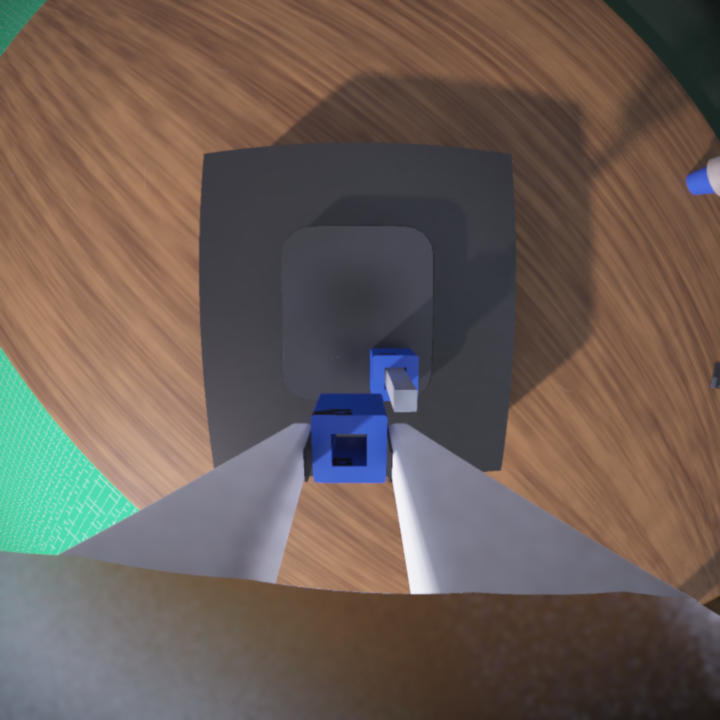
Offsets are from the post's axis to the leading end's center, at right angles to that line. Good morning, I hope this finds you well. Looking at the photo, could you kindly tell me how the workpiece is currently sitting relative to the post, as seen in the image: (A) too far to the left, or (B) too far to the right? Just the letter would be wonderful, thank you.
A

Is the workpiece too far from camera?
Yes

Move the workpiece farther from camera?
No

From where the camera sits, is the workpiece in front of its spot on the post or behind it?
behind
